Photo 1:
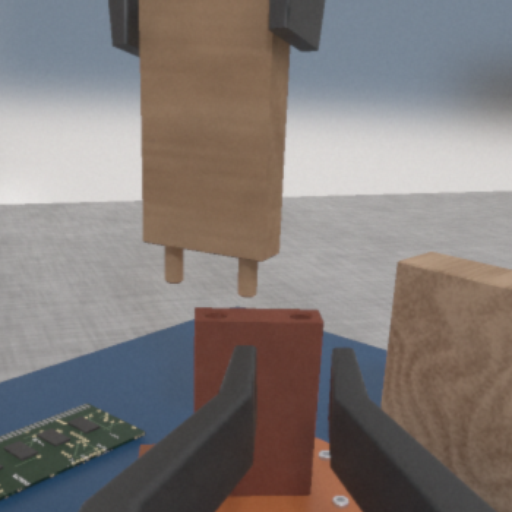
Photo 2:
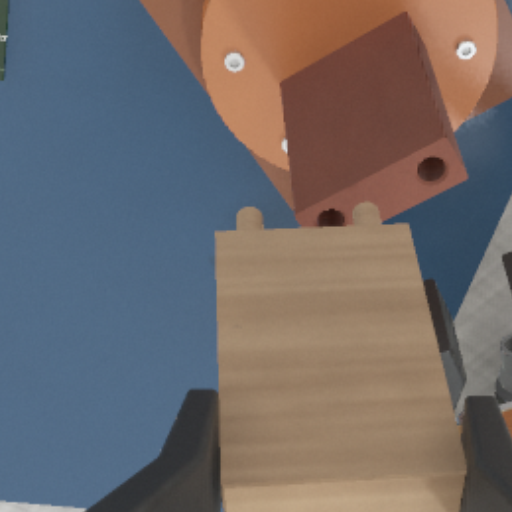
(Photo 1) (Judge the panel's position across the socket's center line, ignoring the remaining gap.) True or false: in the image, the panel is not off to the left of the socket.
False
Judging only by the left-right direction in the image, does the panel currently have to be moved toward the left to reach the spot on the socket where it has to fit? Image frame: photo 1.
No
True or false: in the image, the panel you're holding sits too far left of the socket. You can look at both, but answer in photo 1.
True
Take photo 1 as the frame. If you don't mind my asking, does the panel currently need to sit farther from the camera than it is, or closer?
closer
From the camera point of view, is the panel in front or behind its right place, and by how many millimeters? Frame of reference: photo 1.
Behind, 6.9 mm
